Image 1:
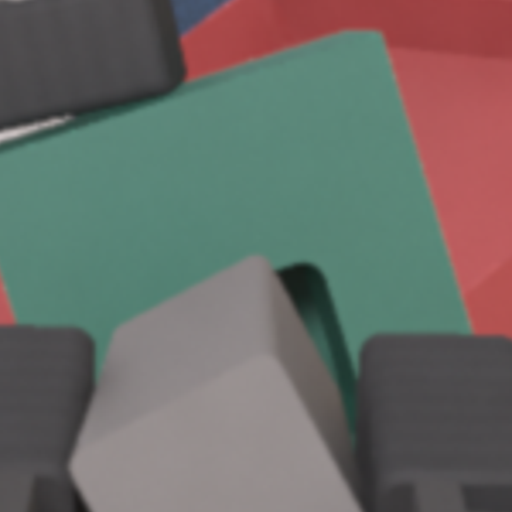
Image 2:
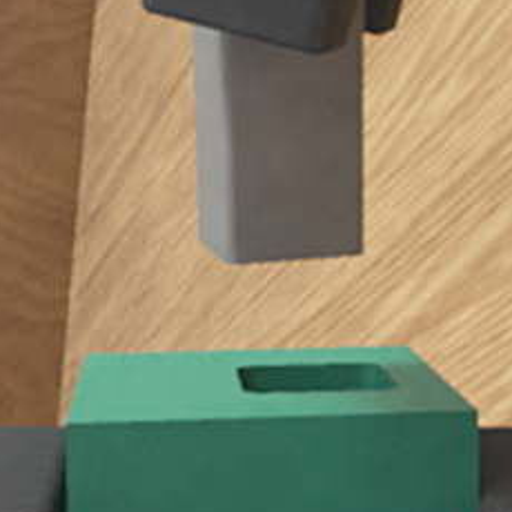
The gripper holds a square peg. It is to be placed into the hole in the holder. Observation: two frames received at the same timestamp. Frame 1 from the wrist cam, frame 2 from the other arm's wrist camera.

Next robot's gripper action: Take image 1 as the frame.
Tilt the square peg's tail end 6° right, pivoting on its leading end. Twist it 11° clockwise, as seen from its tail end. Shift the square peg 3.8 mm right and 2.4 mm down in the image. Then push it straight in.
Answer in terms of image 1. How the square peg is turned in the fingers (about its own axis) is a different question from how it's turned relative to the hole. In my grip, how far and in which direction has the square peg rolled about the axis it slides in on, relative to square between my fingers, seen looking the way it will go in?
29° counterclockwise
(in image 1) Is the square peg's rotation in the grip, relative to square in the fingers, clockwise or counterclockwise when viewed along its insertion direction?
Counterclockwise
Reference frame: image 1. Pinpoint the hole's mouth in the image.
x=259, y=370
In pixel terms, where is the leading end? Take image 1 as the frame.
x=226, y=367
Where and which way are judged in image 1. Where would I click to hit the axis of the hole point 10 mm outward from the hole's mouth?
x=275, y=393
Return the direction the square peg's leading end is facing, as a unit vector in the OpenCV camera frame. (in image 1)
[0.00, -0.09, 1.00]
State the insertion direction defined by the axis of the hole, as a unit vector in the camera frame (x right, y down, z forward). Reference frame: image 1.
[-0.11, -0.07, 0.99]
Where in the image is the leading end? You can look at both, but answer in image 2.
x=278, y=247
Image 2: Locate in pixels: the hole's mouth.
x=314, y=377
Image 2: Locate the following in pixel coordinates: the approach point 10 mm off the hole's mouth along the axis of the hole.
x=313, y=271
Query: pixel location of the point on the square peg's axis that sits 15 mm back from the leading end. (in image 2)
x=276, y=80
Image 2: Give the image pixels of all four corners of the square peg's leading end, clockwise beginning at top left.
x=196, y=239, x=323, y=230, x=367, y=255, x=228, y=265
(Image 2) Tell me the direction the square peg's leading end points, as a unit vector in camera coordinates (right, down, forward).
[0.02, 0.97, 0.24]
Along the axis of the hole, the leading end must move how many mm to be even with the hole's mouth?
12.6 mm
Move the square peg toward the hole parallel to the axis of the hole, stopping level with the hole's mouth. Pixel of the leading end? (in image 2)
x=280, y=384
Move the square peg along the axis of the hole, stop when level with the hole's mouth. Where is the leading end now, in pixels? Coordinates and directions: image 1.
x=210, y=341
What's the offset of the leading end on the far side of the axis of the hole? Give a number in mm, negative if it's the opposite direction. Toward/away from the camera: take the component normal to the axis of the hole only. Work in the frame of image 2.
-3.2
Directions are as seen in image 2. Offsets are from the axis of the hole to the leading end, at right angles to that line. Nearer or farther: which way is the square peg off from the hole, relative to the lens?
Nearer
